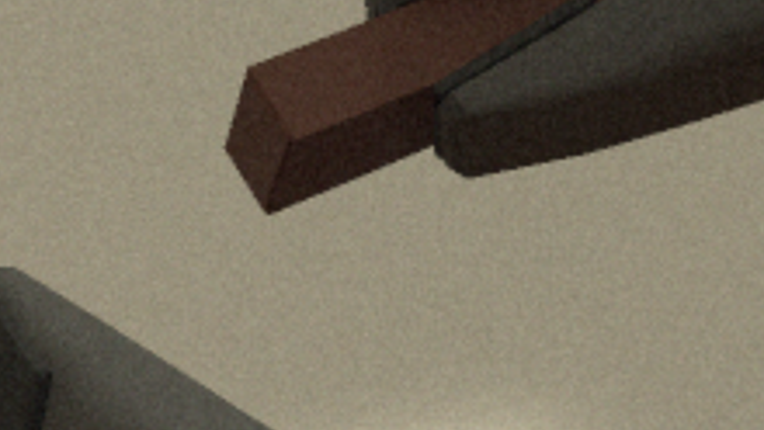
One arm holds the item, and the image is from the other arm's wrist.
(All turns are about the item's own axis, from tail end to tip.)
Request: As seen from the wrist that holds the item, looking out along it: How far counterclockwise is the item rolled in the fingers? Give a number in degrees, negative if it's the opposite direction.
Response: 0
